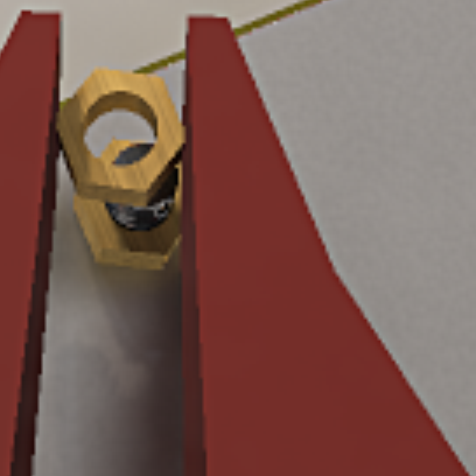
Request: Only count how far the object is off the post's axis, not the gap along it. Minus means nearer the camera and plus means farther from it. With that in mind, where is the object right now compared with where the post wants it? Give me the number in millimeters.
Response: +1.4 mm
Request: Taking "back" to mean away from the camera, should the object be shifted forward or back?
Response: forward
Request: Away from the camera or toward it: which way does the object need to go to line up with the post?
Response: toward
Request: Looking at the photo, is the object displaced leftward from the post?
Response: Yes
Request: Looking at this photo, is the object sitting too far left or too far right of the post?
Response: It's sitting too far left.
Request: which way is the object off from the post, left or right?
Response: left
